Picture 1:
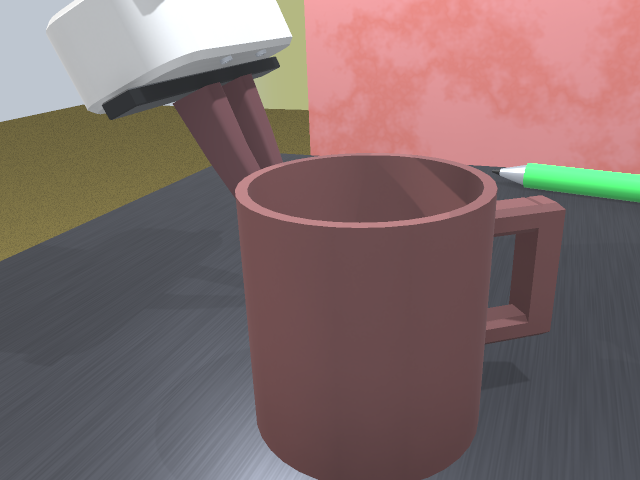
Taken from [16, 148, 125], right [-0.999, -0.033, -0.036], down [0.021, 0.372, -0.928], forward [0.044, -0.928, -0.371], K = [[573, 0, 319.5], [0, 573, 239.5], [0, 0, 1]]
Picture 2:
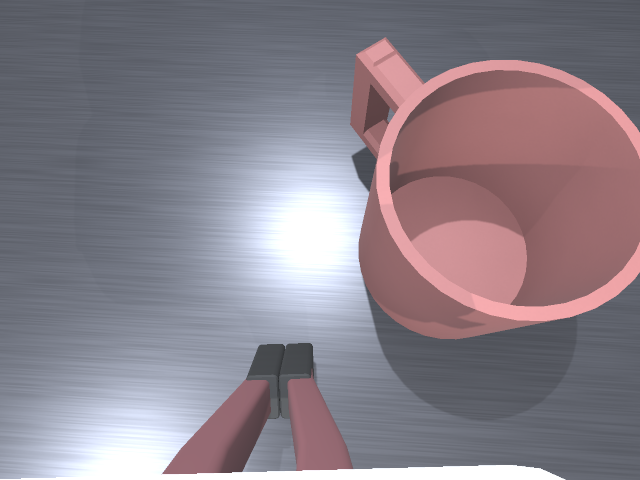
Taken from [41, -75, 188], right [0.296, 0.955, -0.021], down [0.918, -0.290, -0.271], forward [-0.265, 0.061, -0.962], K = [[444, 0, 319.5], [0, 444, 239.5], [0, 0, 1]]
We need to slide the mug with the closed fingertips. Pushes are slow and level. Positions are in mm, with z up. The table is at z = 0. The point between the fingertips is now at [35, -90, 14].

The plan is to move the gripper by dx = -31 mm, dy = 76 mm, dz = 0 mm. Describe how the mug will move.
It slides along with almost no turn.

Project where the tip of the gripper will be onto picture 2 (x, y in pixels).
[445, 229]
